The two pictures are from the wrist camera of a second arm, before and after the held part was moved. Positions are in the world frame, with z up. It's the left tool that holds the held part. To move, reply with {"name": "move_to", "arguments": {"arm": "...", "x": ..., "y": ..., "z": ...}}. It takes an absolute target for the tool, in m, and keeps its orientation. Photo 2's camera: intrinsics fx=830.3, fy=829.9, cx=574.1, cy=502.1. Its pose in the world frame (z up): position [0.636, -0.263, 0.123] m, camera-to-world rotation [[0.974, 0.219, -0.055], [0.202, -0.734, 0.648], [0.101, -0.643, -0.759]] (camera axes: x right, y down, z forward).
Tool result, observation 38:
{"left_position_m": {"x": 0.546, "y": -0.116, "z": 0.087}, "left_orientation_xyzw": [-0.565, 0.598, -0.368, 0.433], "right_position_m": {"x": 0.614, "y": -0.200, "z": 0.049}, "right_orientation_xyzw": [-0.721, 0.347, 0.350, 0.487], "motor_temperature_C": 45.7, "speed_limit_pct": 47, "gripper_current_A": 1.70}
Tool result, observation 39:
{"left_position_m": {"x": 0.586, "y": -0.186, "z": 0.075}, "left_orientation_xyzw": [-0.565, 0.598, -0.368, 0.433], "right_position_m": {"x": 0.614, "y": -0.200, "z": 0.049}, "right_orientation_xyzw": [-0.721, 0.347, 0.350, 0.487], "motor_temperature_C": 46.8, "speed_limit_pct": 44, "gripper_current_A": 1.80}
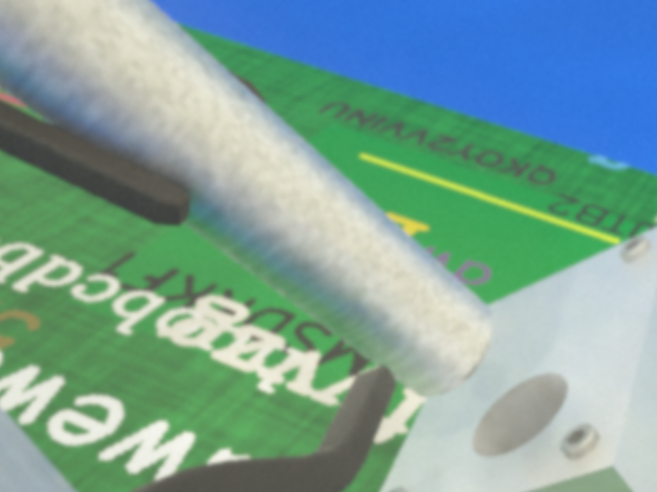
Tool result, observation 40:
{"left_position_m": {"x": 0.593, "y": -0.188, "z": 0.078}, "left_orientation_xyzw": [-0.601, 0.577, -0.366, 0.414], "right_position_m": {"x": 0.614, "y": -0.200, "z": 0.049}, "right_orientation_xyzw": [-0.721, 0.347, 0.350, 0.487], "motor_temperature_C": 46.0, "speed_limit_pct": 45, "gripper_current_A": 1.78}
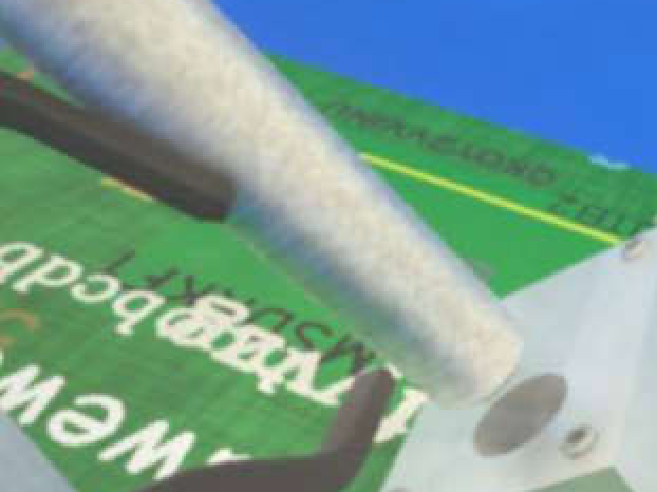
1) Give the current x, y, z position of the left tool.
{"x": 0.593, "y": -0.188, "z": 0.078}
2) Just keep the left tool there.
{"name": "move_to", "arguments": {"arm": "left", "x": 0.593, "y": -0.188, "z": 0.078}}
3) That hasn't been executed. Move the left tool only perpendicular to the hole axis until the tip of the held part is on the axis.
{"name": "move_to", "arguments": {"arm": "left", "x": 0.594, "y": -0.190, "z": 0.079}}
